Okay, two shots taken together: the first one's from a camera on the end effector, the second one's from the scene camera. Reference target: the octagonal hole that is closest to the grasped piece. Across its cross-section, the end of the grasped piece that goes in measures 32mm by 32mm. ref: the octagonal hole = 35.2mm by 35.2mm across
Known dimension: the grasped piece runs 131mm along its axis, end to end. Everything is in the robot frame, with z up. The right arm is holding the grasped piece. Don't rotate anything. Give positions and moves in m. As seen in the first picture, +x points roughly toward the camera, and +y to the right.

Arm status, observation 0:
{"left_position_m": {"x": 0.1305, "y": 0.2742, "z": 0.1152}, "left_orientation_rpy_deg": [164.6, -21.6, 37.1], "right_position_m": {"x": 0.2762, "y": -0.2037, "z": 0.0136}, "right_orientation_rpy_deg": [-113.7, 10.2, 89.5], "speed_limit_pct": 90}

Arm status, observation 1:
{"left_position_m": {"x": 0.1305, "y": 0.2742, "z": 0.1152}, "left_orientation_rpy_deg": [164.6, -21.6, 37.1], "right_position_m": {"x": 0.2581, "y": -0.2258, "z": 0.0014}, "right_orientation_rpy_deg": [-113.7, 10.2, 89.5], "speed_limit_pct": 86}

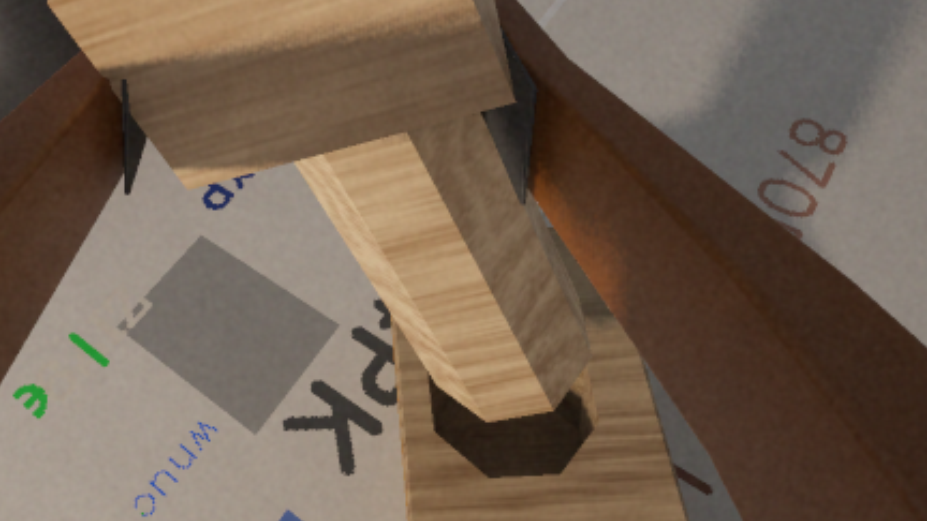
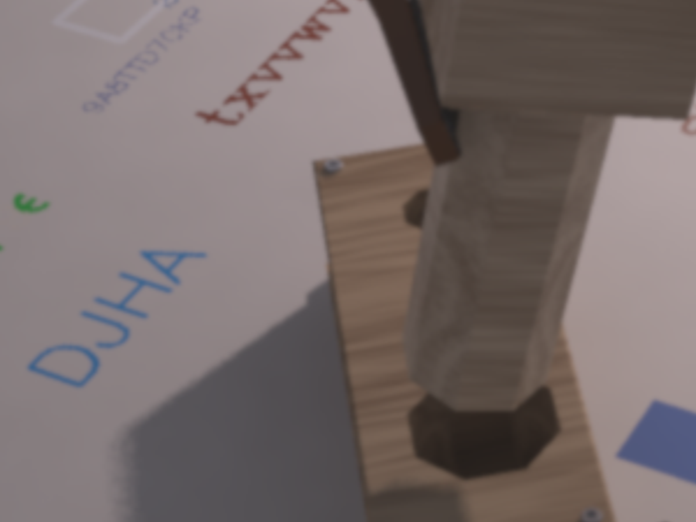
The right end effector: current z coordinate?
0.0014
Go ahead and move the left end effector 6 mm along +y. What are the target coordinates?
{"x": 0.1305, "y": 0.2802, "z": 0.1152}
